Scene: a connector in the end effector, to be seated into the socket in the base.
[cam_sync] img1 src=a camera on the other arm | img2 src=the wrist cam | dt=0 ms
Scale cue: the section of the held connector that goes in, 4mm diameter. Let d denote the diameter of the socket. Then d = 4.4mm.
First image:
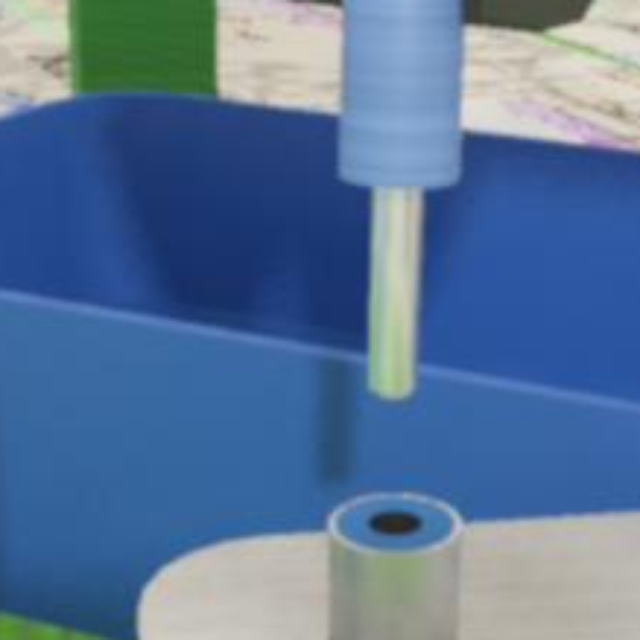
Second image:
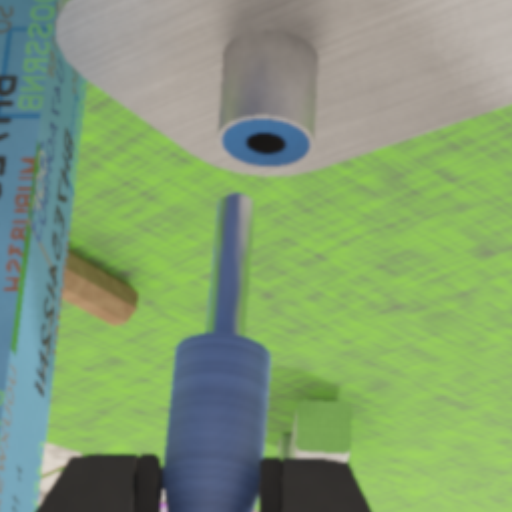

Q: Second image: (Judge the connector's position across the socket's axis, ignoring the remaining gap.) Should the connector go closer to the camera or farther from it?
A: Farther
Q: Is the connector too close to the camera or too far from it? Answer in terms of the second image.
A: Too close
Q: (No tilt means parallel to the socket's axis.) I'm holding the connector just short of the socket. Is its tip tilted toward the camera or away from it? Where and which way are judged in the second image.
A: Away from the camera.
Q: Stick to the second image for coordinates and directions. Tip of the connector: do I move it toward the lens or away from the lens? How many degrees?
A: Toward the lens, 3°
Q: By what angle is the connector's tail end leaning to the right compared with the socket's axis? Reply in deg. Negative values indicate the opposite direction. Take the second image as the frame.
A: -1
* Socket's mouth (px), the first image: (395, 523)
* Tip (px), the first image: (392, 392)
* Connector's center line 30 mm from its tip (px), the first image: (403, 23)
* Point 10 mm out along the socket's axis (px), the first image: (397, 408)
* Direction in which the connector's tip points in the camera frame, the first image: [-0.05, 0.97, 0.26]
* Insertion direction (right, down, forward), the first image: [-0.04, 0.95, 0.31]
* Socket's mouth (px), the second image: (265, 143)
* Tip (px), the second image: (237, 200)
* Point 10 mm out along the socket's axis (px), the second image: (261, 224)
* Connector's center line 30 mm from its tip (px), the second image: (213, 467)
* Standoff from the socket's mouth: 9.5 mm
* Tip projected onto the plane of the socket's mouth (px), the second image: (242, 122)
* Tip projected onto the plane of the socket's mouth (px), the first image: (390, 498)
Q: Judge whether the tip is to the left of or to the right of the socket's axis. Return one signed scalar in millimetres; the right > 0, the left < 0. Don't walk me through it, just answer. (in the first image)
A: -0.4
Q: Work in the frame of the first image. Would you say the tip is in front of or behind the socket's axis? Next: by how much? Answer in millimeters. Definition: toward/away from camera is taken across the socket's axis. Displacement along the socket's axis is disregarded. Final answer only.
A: Behind, 4.6 mm
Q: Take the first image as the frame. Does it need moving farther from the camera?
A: No.
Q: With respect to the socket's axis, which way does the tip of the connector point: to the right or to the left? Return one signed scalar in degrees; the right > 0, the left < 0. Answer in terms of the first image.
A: -1
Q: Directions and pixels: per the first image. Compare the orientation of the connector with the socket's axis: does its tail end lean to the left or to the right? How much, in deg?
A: Right, 1°
